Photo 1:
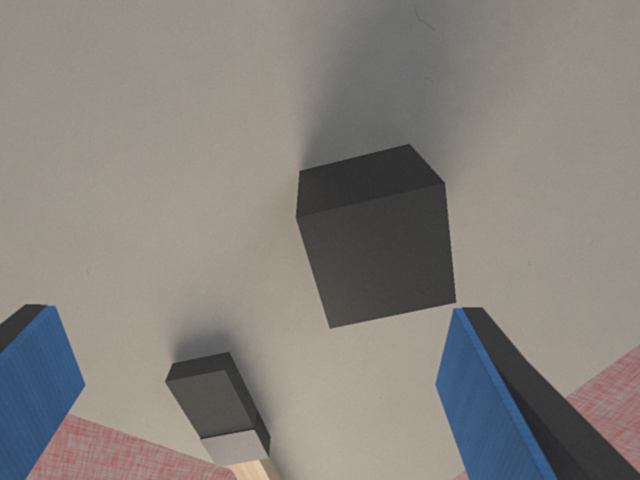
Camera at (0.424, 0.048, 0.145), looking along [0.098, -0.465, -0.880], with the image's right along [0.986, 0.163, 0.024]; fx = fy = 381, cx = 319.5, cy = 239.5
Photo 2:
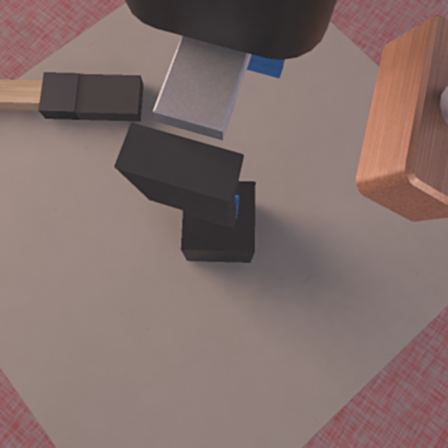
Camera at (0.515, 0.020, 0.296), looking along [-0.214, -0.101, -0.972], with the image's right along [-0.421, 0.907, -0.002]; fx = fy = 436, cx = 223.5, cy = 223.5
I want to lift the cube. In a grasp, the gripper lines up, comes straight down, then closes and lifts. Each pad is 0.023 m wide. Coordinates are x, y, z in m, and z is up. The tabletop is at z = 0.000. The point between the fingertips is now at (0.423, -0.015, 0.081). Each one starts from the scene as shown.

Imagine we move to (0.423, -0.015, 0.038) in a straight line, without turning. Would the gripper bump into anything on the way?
Yes

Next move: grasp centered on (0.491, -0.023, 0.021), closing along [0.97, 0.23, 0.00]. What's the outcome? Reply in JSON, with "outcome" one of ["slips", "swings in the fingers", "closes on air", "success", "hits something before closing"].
{"outcome": "hits something before closing"}

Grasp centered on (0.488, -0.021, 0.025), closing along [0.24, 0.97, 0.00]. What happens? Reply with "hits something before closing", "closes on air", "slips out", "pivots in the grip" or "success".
slips out

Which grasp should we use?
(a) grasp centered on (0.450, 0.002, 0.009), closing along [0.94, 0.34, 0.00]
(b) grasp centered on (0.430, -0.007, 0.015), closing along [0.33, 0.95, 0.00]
(a)

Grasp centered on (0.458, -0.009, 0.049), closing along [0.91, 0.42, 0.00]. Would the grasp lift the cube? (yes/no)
no

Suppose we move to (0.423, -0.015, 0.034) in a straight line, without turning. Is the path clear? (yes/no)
no

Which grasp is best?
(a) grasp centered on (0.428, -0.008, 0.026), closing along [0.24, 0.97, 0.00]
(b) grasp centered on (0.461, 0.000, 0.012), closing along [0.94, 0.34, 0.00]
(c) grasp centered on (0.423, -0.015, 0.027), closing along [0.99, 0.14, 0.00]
(b)

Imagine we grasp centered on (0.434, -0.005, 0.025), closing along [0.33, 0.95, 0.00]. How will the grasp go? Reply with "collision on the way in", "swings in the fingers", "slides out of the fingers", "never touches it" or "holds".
slides out of the fingers

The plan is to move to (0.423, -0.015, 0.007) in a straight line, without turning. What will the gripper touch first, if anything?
The cube
